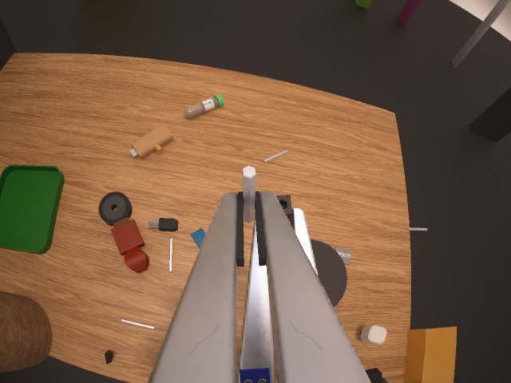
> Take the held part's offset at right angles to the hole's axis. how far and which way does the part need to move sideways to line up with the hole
15 mm right

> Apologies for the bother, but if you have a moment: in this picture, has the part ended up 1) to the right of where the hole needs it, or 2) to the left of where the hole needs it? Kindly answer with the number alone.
2

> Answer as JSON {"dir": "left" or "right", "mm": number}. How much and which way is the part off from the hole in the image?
{"dir": "left", "mm": 15}

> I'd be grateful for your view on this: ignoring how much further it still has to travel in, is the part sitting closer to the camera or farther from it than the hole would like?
closer

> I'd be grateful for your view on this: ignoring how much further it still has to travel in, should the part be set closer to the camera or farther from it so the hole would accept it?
farther
